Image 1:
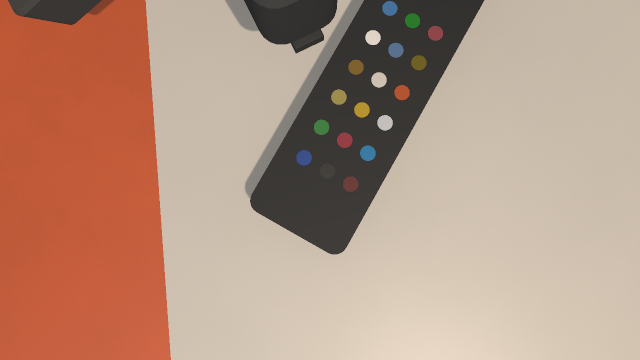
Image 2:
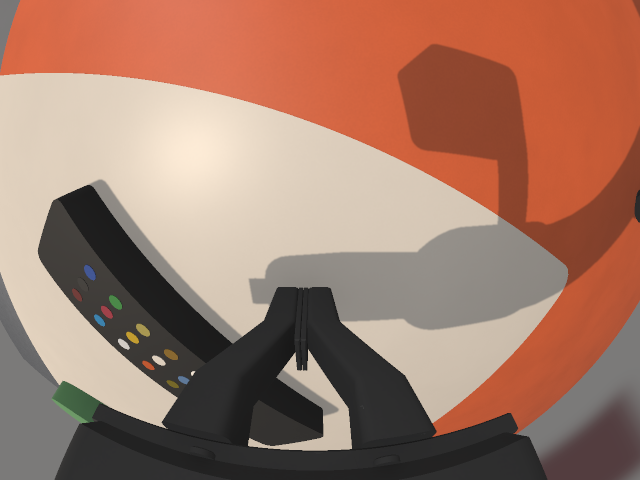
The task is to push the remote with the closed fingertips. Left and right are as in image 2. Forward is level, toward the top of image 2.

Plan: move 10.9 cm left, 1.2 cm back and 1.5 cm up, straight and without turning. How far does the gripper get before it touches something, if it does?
About 3.7 cm
